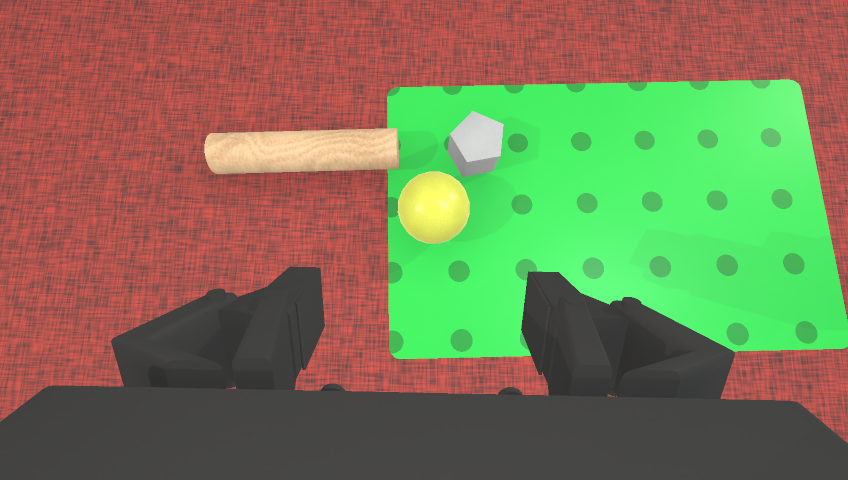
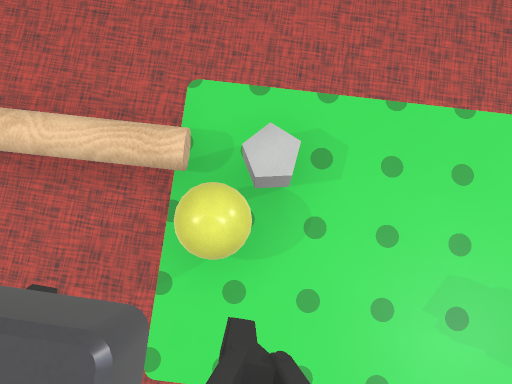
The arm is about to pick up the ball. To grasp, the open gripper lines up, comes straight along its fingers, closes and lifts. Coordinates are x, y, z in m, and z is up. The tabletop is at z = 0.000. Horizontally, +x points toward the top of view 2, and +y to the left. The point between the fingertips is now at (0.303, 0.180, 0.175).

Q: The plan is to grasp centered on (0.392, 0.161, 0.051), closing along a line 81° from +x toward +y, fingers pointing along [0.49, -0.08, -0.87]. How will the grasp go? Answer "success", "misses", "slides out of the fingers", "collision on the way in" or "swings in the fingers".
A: slides out of the fingers
